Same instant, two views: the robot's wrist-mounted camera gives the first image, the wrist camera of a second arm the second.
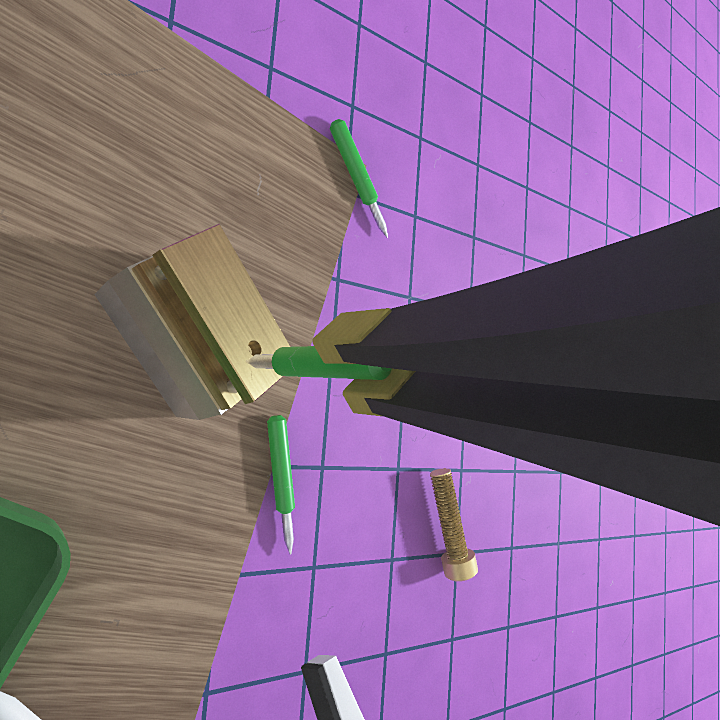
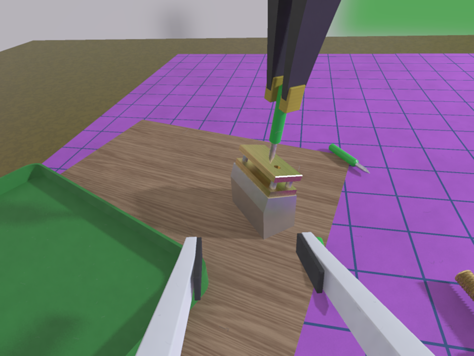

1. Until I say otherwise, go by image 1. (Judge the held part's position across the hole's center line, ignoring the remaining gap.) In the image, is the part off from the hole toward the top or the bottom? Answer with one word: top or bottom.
bottom
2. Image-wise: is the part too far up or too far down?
Too far down
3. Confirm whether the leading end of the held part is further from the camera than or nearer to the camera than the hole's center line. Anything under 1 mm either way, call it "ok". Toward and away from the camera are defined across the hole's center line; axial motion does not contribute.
nearer
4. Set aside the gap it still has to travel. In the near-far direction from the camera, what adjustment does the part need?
Move it farther from the camera.
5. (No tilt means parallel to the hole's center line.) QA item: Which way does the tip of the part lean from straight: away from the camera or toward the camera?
The tip leans 11° away from the camera.
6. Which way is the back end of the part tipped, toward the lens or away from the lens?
Toward the lens
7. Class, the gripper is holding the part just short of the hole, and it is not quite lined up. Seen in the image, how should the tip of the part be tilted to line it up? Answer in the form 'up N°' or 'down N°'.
down 10°
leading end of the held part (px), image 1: (246, 361)
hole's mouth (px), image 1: (254, 348)
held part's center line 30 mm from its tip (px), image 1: (302, 361)
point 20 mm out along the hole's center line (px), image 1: (294, 333)
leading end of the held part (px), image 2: (270, 163)
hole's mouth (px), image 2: (277, 167)
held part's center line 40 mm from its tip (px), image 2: (279, 117)
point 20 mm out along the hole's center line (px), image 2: (284, 144)
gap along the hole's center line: 4 mm
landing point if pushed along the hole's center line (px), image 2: (268, 168)
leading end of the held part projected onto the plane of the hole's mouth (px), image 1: (238, 364)
